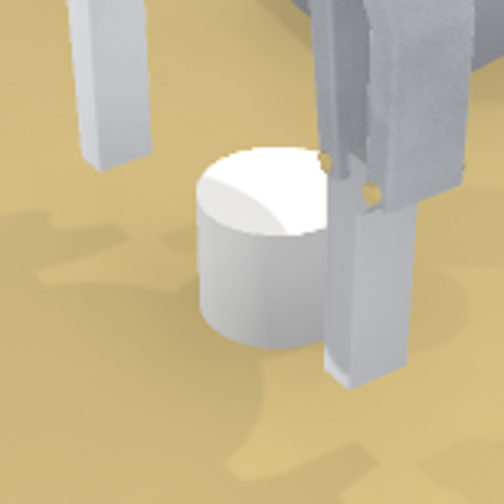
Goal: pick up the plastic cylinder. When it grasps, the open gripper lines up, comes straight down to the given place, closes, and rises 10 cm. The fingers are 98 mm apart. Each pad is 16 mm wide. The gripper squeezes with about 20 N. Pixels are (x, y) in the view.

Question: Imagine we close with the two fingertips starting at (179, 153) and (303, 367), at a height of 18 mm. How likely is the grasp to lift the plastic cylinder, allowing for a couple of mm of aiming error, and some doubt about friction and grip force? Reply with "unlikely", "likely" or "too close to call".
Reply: likely
